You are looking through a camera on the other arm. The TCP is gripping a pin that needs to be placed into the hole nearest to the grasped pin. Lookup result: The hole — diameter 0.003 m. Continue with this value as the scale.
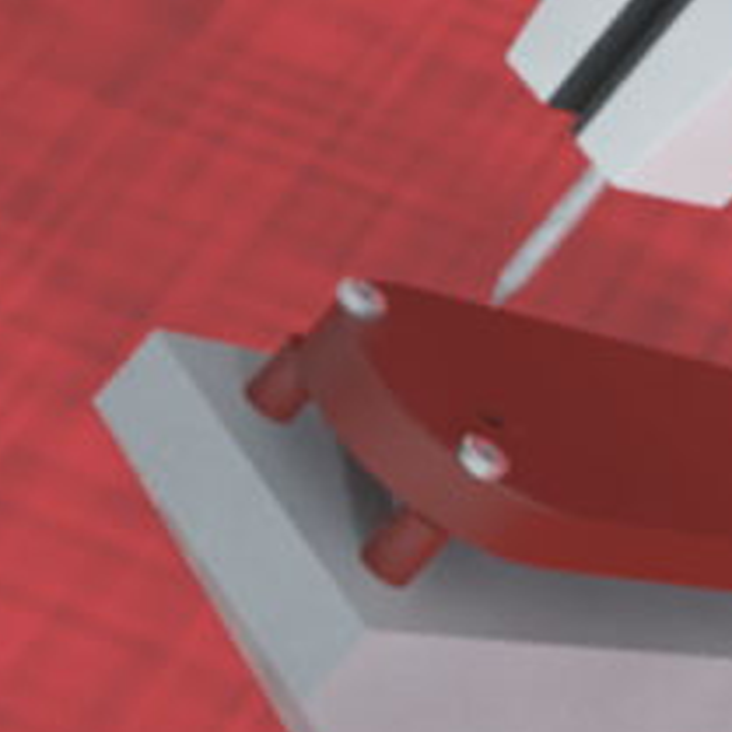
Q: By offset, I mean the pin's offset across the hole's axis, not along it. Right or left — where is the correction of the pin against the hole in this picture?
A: Right
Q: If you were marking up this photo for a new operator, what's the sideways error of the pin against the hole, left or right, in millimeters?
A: Left, 6 mm
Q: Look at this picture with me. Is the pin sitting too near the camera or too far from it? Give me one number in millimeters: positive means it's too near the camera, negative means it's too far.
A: -3 mm
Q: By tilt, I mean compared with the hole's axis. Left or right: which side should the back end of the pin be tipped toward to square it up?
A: Right
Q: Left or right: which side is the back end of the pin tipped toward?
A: Left
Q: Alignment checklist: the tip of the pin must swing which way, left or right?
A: left
